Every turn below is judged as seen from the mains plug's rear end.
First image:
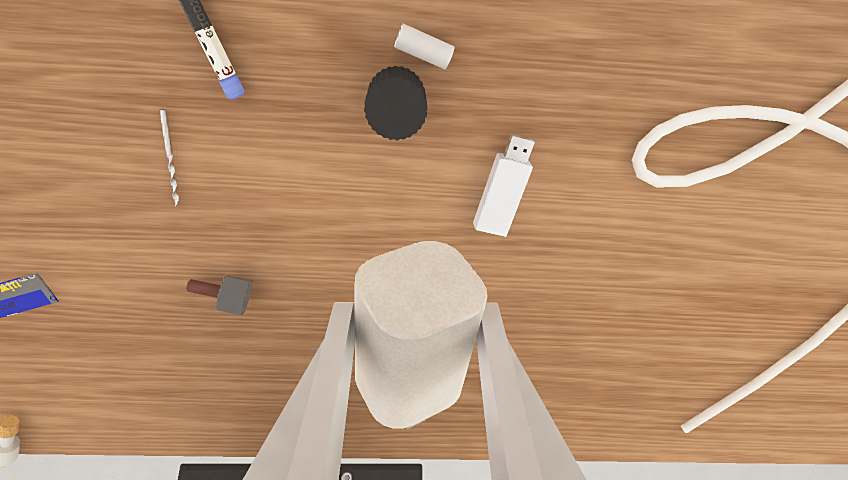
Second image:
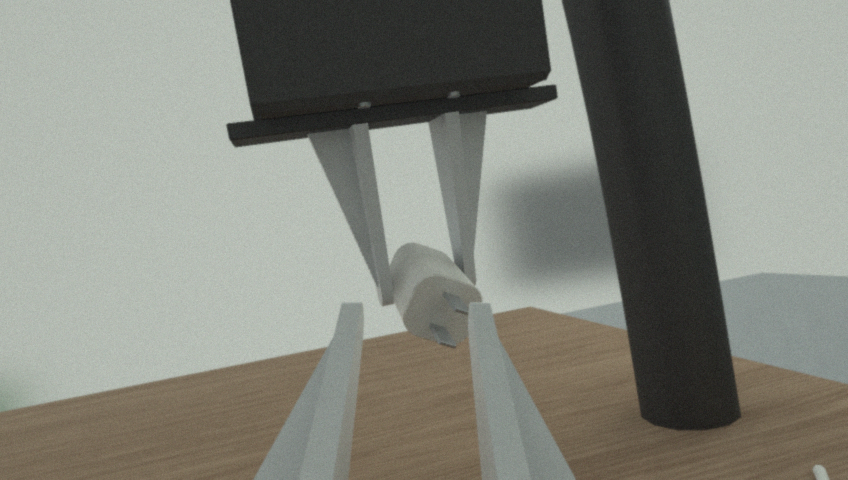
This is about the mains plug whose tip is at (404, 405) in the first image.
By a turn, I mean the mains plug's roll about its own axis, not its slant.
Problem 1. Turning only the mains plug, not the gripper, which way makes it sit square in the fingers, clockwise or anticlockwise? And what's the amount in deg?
Clockwise, 29°
